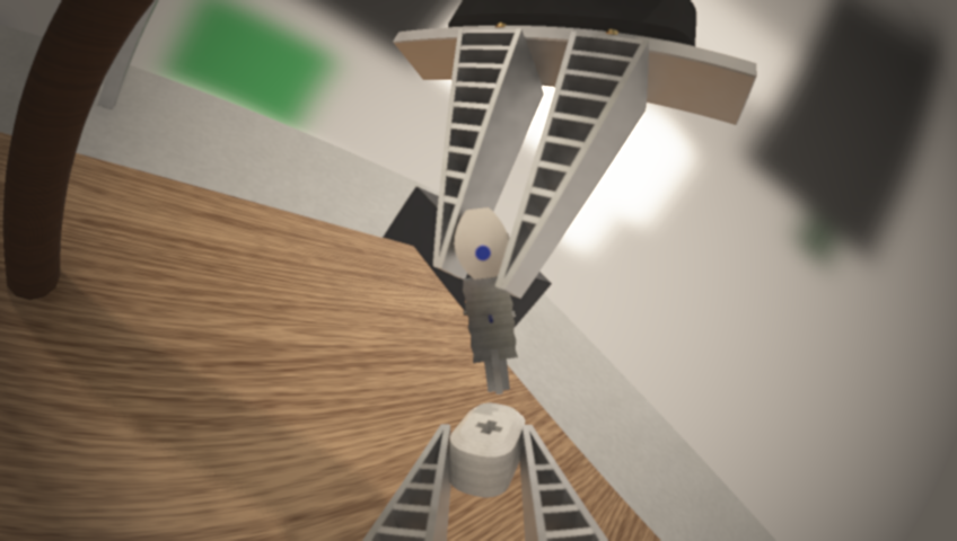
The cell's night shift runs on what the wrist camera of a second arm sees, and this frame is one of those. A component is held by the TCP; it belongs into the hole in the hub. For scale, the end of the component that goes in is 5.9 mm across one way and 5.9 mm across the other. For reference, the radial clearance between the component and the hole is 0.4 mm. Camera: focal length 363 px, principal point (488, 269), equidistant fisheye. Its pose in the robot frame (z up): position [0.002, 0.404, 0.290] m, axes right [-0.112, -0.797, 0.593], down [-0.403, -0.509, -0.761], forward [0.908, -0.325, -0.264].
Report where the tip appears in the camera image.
(498, 389)

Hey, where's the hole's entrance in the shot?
(489, 427)

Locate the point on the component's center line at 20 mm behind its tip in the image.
(490, 319)

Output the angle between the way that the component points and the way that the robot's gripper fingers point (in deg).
30°

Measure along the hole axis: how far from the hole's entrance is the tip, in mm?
7.0 mm

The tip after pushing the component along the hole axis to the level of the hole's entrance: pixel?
(496, 411)

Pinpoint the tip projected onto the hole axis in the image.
(491, 403)

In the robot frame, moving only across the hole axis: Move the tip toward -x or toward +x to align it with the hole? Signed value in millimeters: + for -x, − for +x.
7.6

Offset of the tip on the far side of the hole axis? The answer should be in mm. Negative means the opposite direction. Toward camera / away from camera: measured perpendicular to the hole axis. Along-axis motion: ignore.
8.4

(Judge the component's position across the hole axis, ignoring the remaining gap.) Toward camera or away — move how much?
8.4 mm toward the camera.

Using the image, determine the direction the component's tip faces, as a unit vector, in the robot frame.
[-0.28, -0.64, -0.72]

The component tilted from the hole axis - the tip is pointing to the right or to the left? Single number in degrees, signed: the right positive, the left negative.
11

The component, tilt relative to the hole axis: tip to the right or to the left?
right

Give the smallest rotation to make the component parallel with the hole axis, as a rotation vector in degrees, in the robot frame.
[10, -2, -2]

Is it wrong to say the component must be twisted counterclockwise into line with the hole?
Yes

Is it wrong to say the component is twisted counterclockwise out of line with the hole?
No

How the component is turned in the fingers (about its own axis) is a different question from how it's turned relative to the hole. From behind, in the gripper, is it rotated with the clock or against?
against

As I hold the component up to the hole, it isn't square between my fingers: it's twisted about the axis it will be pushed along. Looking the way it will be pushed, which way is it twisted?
Counterclockwise

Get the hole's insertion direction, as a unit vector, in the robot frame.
[-0.27, -0.49, -0.83]

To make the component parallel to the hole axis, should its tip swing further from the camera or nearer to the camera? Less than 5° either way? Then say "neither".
neither

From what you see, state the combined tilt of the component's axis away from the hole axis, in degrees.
11°
